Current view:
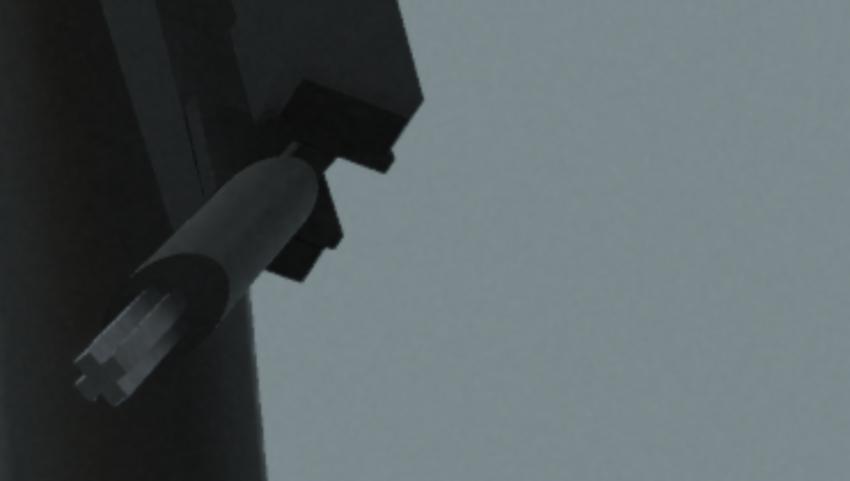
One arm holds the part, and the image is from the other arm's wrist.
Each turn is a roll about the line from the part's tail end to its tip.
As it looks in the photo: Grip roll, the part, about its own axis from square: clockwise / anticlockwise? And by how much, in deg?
17° clockwise
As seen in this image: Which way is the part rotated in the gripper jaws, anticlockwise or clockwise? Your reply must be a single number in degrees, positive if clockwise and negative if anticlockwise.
+17
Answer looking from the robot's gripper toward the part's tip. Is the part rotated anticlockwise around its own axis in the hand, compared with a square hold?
Yes
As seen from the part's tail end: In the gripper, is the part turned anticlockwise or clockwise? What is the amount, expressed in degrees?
17° anticlockwise
